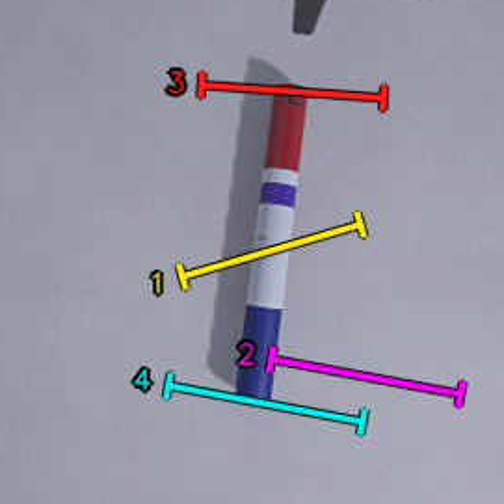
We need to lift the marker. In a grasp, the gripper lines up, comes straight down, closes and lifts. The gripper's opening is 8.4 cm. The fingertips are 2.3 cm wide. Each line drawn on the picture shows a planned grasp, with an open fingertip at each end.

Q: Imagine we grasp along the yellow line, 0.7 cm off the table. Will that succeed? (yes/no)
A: yes
